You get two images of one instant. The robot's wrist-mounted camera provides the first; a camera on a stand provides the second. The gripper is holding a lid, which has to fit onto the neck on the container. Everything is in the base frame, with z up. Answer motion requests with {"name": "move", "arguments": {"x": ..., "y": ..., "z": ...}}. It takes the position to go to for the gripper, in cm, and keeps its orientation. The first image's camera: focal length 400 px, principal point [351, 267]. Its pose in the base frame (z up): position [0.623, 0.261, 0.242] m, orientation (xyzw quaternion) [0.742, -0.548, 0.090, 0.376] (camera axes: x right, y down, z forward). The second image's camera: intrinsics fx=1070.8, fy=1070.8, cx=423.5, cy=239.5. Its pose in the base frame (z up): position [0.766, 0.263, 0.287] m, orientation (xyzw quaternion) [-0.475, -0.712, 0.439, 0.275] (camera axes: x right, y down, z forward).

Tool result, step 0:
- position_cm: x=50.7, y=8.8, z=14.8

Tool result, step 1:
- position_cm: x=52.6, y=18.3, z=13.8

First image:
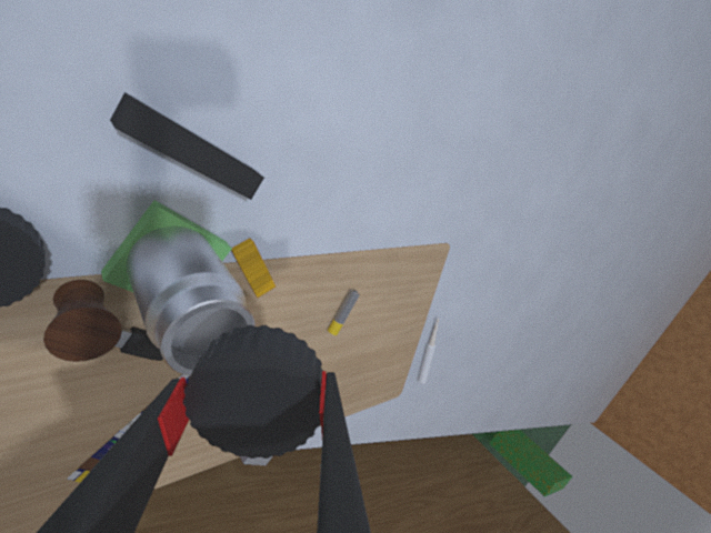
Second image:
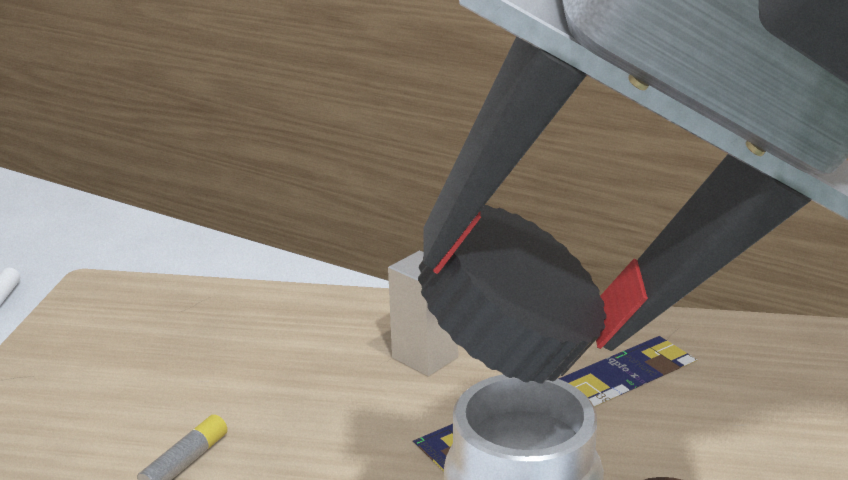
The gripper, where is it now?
x=52.6, y=18.3, z=13.8

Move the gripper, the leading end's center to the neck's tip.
{"name": "move", "arguments": {"x": 51.7, "y": 18.9, "z": 9.9}}
